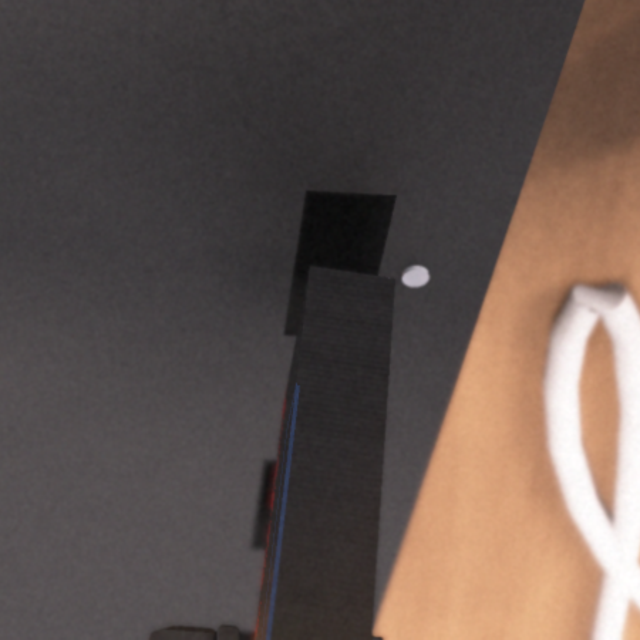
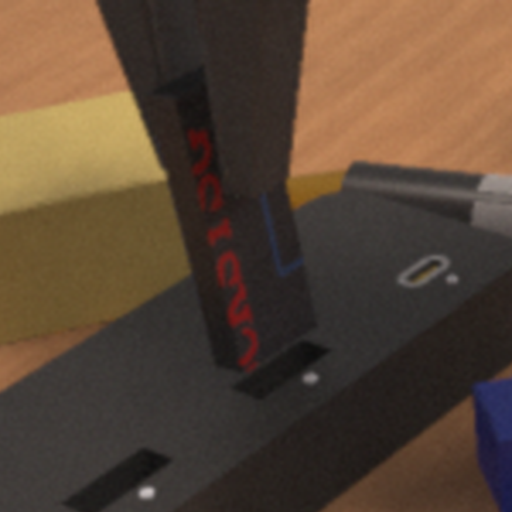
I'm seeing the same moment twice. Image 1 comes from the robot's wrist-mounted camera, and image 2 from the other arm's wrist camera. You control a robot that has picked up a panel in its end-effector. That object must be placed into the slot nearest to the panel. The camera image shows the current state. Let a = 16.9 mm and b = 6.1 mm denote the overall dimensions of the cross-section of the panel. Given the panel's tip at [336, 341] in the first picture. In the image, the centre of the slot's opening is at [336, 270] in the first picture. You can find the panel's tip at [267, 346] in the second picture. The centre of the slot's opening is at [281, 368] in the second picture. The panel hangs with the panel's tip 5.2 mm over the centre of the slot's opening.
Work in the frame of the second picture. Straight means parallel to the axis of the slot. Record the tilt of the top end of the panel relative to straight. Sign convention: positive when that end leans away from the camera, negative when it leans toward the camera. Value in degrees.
5°

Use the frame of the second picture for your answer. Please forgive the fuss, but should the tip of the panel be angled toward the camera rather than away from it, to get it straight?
No

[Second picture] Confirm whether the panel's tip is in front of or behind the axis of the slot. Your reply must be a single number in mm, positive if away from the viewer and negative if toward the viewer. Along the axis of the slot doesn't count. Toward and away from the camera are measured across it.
-2

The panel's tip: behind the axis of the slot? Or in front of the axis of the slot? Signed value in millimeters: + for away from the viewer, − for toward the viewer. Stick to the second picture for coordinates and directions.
-2

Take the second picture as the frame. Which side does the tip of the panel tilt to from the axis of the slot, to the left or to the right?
Right

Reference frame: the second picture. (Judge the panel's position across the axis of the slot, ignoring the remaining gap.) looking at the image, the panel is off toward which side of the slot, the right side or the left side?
the left side

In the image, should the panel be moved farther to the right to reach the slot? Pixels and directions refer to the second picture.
Yes
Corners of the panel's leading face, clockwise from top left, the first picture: [310, 264], [395, 276], [358, 410], [283, 398]
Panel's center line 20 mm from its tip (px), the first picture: [313, 572]
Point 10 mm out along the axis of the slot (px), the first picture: [340, 373]
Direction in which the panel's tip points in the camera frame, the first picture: [0.17, -0.76, 0.63]
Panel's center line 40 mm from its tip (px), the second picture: [204, 84]
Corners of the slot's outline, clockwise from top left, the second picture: [229, 388], [302, 338], [333, 350], [260, 400]
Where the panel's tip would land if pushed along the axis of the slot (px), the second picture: [272, 376]
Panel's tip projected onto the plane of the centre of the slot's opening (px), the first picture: [334, 290]

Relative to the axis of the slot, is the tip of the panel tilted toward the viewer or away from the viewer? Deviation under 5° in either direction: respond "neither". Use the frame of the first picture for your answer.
neither
